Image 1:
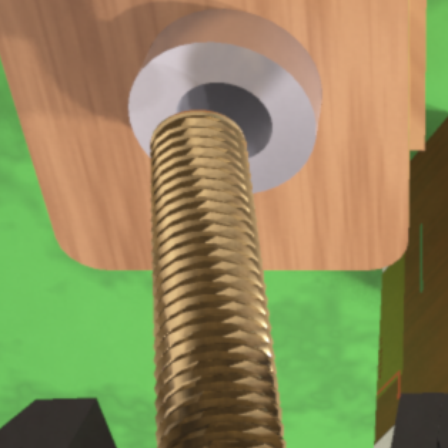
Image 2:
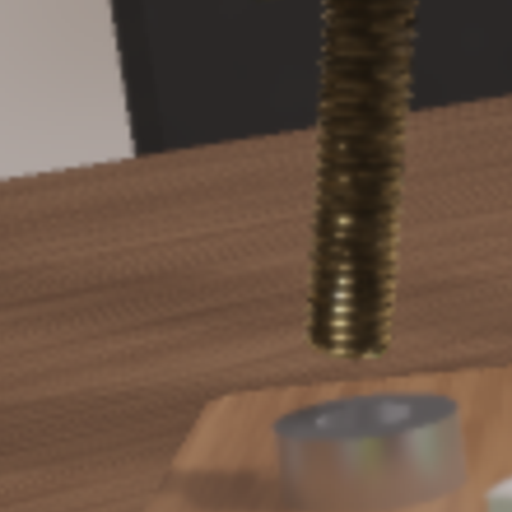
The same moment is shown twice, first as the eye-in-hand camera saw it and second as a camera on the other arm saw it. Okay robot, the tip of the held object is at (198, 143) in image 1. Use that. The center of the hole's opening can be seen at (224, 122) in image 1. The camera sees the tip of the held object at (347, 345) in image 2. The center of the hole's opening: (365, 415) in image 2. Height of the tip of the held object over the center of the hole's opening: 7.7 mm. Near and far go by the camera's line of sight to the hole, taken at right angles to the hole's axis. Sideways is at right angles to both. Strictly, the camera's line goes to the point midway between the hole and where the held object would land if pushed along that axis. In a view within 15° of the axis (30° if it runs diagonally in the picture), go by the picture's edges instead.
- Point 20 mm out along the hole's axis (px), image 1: (192, 229)
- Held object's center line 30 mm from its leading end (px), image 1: (215, 361)
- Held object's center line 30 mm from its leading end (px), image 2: (365, 76)
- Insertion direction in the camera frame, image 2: [0.09, 0.94, 0.32]
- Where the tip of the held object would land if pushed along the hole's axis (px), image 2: (356, 412)
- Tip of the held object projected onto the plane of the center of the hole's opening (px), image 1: (210, 107)
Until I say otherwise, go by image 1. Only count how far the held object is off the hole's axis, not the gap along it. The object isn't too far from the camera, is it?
No, it isn't.
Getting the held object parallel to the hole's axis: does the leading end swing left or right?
Right
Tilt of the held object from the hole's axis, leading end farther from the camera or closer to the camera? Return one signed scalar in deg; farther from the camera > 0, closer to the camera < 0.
-2
